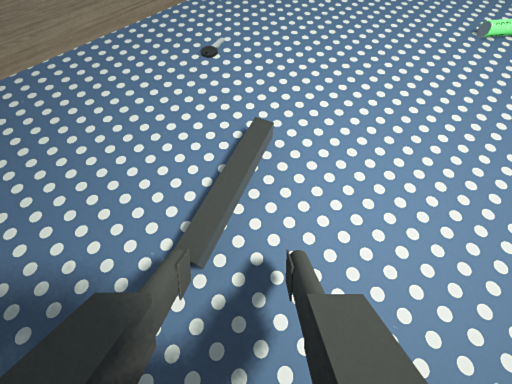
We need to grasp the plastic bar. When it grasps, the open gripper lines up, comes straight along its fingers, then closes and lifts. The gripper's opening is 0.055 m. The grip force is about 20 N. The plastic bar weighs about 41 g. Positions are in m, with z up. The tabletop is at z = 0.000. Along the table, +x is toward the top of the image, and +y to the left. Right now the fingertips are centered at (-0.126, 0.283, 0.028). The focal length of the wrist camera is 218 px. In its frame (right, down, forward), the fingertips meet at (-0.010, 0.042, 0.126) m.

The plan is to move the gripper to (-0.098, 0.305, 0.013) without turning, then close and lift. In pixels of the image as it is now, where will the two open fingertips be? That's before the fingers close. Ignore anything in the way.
(170, 227) and (248, 228)

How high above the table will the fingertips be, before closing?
0.013 m

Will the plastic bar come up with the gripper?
Yes
